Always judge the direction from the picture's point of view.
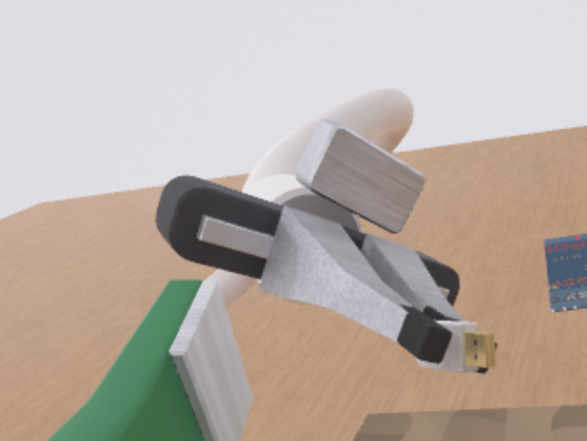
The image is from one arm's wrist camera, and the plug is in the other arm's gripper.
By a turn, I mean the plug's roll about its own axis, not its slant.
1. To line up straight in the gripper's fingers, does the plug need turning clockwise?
Yes

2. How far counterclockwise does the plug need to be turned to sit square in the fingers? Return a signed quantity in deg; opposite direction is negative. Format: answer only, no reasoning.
-17
